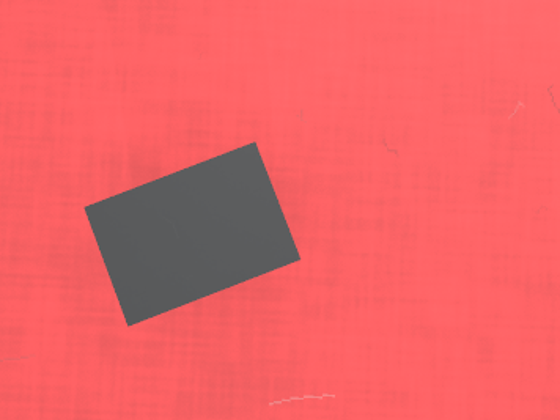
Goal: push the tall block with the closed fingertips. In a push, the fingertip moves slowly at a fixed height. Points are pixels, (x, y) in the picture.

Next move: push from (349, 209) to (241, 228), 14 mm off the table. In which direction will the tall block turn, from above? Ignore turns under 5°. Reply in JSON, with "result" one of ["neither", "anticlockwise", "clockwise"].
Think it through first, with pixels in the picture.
In the picture, it goes mostly left.
The center of mass is at (203, 233). Projected to the push's height, it's at (208, 233).
The push's line passes through the center of mass.
Pushing left, through the center of mass, slides it with almost no turn.
Answer: {"result": "neither"}
